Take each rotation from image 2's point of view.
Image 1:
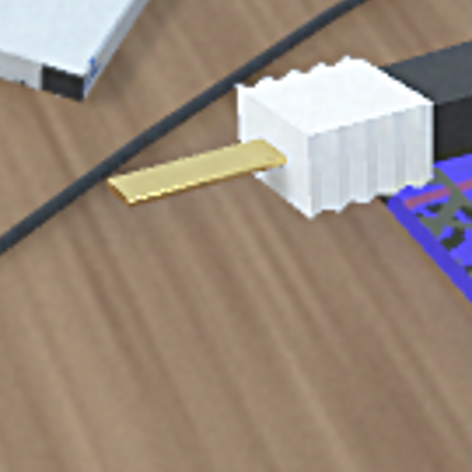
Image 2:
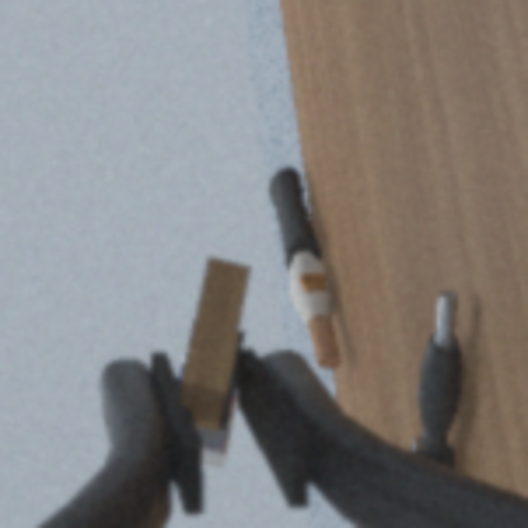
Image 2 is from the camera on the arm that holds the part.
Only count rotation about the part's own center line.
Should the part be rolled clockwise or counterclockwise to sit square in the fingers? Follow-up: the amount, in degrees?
Counterclockwise, 18°
